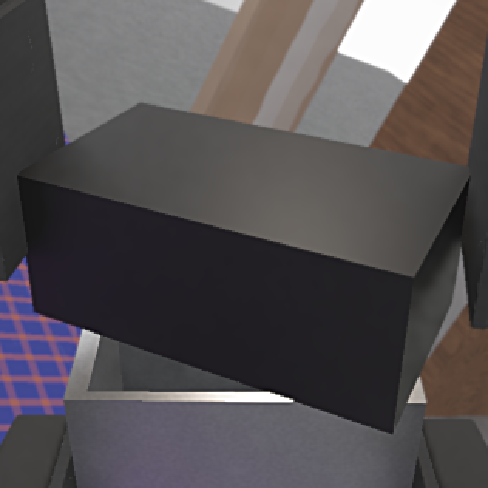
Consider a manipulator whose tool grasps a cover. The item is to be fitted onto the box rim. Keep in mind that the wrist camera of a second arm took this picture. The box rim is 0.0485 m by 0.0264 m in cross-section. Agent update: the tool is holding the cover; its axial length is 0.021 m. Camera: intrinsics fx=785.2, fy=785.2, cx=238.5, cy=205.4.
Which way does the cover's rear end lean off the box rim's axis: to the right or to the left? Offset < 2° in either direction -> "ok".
ok

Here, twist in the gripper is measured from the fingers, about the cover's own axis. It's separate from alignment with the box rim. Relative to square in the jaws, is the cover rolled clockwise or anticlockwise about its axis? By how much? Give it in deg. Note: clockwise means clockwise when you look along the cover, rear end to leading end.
clockwise, 16°

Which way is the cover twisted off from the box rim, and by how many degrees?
Clockwise, 26°

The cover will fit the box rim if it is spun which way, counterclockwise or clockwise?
counterclockwise

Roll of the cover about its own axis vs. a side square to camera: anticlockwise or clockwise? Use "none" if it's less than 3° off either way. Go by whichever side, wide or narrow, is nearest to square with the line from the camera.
clockwise

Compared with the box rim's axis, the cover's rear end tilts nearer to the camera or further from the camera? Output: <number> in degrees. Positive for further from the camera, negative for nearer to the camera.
3

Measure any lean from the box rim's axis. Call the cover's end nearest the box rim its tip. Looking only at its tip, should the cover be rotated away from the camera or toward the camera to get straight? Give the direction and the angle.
Away from the camera, 3°

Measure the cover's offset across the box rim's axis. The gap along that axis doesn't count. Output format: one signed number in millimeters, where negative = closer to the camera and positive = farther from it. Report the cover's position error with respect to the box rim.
-2.7

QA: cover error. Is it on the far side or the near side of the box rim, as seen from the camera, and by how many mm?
Near side, 2.7 mm

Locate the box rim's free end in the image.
[244, 336]

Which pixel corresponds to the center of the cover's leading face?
[245, 309]

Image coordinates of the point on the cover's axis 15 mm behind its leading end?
[247, 215]

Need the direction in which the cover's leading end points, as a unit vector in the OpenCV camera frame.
[-0.01, 0.88, 0.47]

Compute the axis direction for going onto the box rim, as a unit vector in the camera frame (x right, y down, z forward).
[0.00, 0.85, 0.52]

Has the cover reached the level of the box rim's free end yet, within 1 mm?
no

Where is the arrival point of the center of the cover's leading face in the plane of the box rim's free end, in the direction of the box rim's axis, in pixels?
[245, 348]
